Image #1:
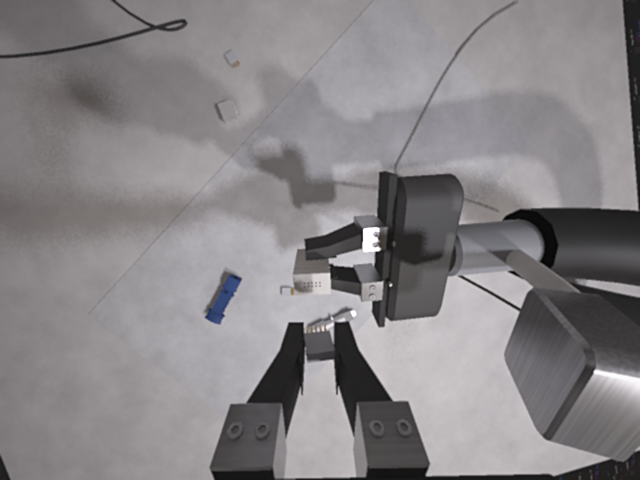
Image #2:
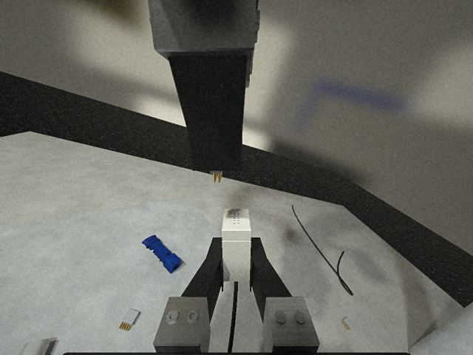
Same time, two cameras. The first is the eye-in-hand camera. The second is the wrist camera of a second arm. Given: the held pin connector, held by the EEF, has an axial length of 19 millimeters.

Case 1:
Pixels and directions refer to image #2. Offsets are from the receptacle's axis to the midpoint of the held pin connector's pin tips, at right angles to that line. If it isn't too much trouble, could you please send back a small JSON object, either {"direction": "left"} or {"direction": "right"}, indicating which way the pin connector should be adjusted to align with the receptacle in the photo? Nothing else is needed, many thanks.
{"direction": "right"}
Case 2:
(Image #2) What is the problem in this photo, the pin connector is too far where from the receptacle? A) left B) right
A
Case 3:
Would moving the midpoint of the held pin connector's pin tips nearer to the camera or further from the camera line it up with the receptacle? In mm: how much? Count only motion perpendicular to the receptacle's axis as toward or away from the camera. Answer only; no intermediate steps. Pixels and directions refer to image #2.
further, 1.4 mm
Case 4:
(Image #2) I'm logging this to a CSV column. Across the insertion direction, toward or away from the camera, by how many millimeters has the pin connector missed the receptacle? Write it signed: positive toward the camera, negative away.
1.4
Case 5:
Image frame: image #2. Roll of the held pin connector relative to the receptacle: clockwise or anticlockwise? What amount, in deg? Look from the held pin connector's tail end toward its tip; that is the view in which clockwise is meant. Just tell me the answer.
clockwise, 2 degrees
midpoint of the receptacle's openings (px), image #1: (312, 284)
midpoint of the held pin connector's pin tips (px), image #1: (315, 327)
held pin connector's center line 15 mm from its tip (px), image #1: (319, 349)
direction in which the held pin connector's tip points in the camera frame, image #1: [-0.15, -0.38, 0.91]
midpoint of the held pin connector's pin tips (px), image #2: (218, 177)
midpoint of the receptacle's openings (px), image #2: (236, 218)
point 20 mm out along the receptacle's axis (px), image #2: (236, 188)
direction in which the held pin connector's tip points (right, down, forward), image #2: [-0.01, 0.89, 0.45]
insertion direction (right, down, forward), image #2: [0.00, 0.95, 0.32]
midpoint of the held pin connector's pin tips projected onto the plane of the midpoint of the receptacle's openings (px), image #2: (219, 219)
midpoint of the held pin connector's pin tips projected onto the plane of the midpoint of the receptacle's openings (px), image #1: (315, 297)
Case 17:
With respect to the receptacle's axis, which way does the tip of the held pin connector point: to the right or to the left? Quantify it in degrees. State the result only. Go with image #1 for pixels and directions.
left, 8 degrees
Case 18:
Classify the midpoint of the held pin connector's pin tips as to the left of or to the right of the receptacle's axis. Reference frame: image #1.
right
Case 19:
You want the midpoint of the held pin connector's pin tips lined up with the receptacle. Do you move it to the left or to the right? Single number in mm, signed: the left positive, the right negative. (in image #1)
2.7
